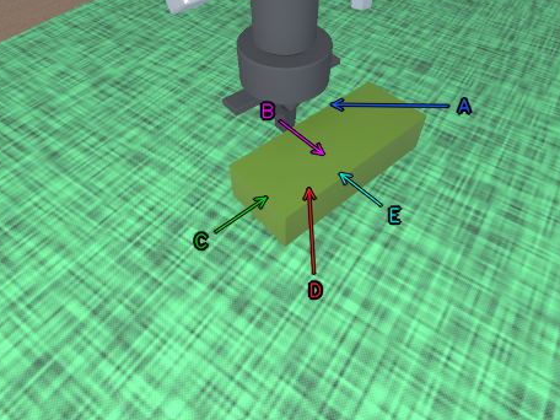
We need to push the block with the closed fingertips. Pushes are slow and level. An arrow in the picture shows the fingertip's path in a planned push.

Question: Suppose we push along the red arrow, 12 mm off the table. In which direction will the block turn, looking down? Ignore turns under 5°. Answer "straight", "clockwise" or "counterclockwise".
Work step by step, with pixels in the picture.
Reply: The push goes from [313, 273] to [309, 188].
In the picture, it goes mostly up.
The center of mass is at [332, 155]. Projected to the push's height, it's at [331, 160].
The push's line passes left of the center of mass.
Pushing up, left of the center of mass, turns it clockwise.
Answer: clockwise
